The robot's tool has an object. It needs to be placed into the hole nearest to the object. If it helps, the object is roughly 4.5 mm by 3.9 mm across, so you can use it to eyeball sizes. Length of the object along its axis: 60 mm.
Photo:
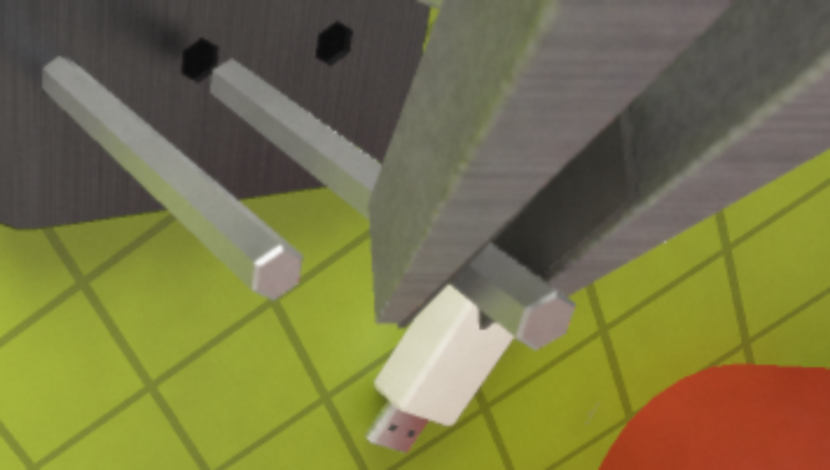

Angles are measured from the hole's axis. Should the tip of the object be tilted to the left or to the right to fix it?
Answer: The tip should be tilted to the left.
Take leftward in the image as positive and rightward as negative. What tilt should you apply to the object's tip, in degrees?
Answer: 2°
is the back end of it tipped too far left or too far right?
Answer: left
